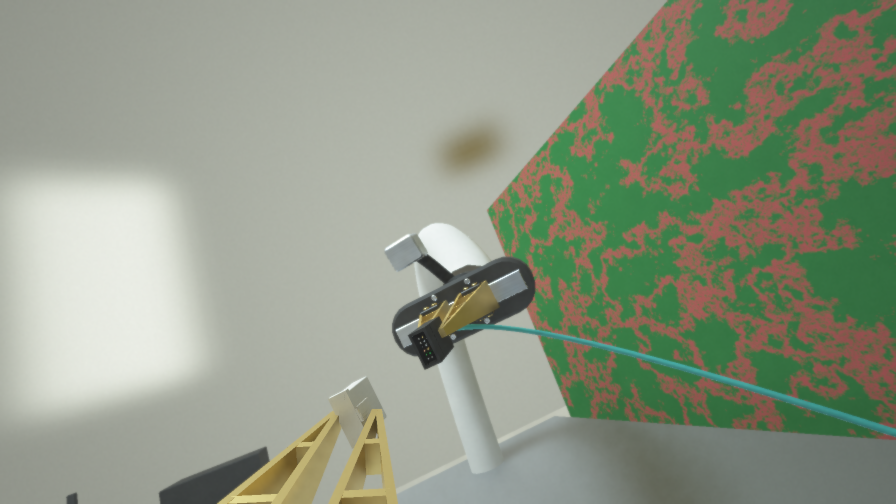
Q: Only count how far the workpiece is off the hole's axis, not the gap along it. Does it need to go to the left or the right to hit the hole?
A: right

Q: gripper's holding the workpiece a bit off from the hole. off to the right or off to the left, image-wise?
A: to the left

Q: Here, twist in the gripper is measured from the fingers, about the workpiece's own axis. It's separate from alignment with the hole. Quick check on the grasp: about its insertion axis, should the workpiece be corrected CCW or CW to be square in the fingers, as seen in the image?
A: CW

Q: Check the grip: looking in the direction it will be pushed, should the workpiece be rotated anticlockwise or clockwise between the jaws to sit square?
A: It should be rotated clockwise between the jaws.
